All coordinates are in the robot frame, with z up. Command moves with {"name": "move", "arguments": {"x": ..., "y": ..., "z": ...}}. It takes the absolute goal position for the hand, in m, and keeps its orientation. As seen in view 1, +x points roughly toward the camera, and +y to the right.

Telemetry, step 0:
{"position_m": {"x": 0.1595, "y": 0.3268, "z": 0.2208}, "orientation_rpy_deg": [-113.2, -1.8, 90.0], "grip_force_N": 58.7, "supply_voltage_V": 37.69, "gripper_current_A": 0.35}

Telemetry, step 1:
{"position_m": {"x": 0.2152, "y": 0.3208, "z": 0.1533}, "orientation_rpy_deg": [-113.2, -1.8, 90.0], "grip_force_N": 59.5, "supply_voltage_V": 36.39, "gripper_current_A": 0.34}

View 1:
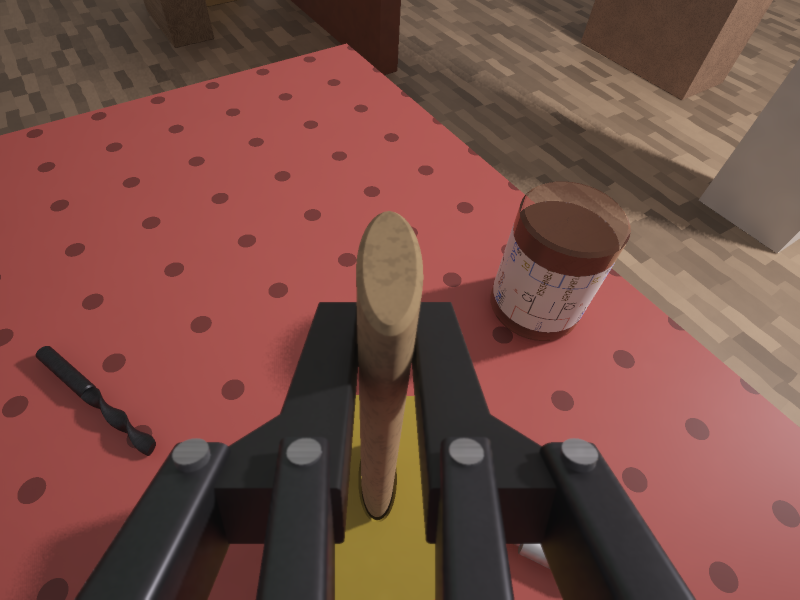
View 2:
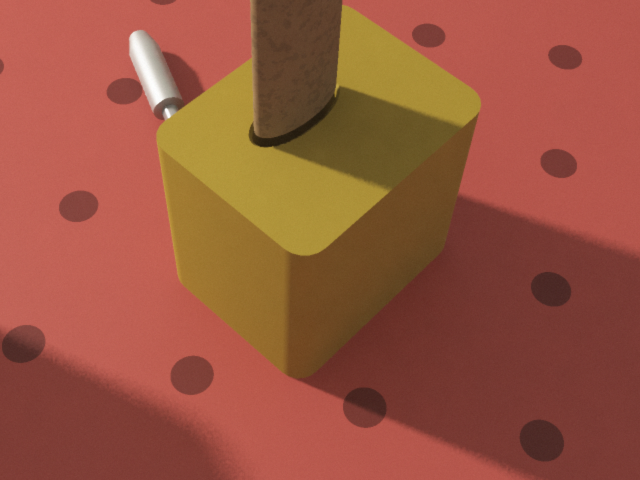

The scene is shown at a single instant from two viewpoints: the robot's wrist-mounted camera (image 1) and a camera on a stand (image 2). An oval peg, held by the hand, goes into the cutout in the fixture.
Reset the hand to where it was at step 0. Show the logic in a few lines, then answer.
Now at {"x": 0.2152, "y": 0.3208, "z": 0.1533}
Move by {"x": -0.0557, "y": 0.0060, "z": 0.0675}
x: 0.2152 - 0.0557 = 0.1595
y: 0.3208 + 0.0060 = 0.3268
z: 0.1533 + 0.0675 = 0.2208
So: {"name": "move", "arguments": {"x": 0.1595, "y": 0.3268, "z": 0.2208}}
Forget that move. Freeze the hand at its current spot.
{"name": "move", "arguments": {"x": 0.2152, "y": 0.3208, "z": 0.1533}}
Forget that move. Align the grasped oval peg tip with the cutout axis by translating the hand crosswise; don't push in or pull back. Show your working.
Now at {"x": 0.2152, "y": 0.3208, "z": 0.1533}
Move by {"x": -0.0001, "y": 0.0001, "z": 0.0000}
x: 0.2152 - 0.0001 = 0.2151
y: 0.3208 + 0.0001 = 0.3209
z: 0.1533 + 0.0000 = 0.1533
So: {"name": "move", "arguments": {"x": 0.2151, "y": 0.3209, "z": 0.1533}}
